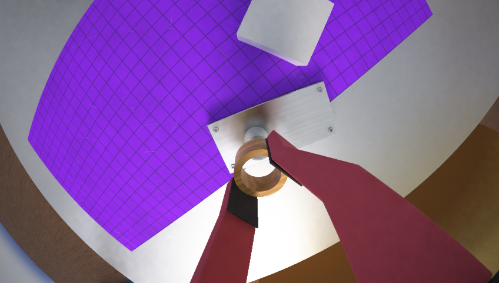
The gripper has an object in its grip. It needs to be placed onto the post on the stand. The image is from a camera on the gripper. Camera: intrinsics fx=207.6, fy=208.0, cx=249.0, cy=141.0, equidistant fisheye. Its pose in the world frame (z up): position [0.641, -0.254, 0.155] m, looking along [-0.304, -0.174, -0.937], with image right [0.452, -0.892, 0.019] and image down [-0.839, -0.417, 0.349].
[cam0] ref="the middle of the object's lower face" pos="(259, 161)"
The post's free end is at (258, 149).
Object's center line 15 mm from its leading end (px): (260, 172)
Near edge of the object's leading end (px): (255, 138)
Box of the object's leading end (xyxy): [235, 138, 283, 181]
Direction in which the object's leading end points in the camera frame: [-0.02, -0.35, 0.94]
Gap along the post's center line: 4.1 mm
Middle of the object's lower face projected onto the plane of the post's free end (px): (258, 158)
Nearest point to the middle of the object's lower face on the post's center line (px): (258, 152)
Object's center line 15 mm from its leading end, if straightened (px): (260, 172)

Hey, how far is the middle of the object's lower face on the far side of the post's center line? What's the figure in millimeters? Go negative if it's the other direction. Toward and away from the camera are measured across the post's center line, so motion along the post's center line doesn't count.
6.3

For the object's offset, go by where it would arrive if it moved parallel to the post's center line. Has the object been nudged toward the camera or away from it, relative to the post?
Away from it

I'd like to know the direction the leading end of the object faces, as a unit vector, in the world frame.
[0.00, 0.00, -1.00]

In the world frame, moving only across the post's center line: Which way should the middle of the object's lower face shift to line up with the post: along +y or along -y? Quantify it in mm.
+y, 3.3 mm

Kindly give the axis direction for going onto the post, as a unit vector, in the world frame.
[0.00, 0.00, -1.00]

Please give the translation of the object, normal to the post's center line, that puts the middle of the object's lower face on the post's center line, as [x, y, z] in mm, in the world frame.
[5.4, 3.3, 0.0]
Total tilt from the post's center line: 0.0°
